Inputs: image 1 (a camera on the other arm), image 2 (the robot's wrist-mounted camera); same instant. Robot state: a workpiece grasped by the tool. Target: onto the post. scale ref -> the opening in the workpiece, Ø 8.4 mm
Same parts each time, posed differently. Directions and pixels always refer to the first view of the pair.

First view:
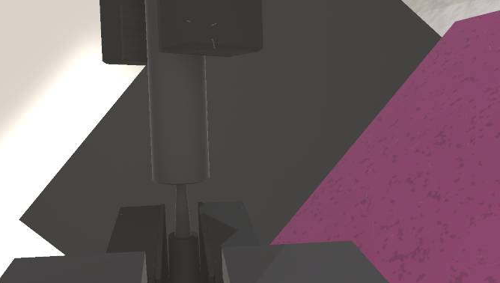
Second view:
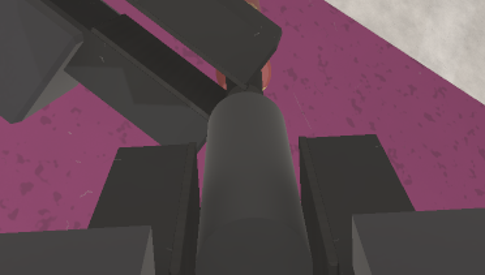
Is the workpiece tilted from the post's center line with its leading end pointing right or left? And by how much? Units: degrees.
0°
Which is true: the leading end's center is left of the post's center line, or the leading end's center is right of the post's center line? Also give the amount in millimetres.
0 mm

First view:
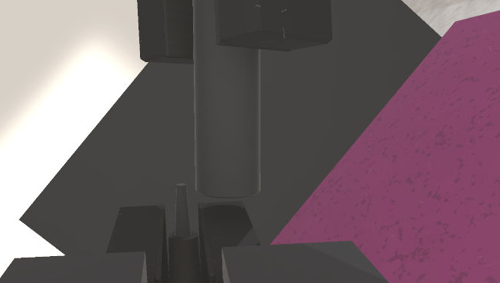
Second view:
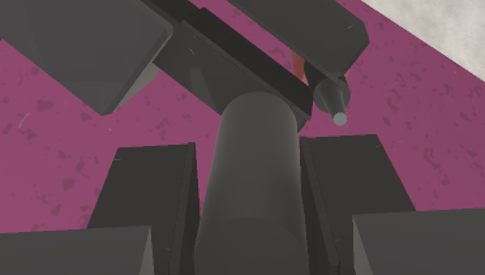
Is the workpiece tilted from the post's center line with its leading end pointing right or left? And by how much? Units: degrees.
1° left
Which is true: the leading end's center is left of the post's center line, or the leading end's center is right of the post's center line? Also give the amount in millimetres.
9 mm right

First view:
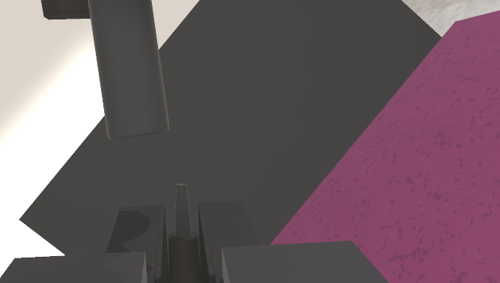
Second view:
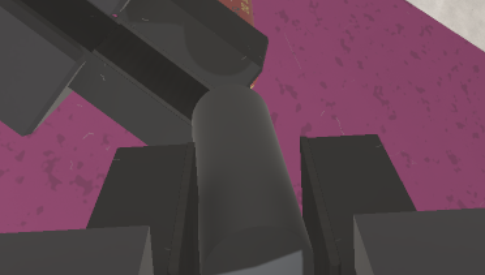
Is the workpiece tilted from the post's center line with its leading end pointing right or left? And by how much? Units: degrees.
6° right
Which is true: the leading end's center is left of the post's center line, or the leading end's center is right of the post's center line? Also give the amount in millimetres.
8 mm left
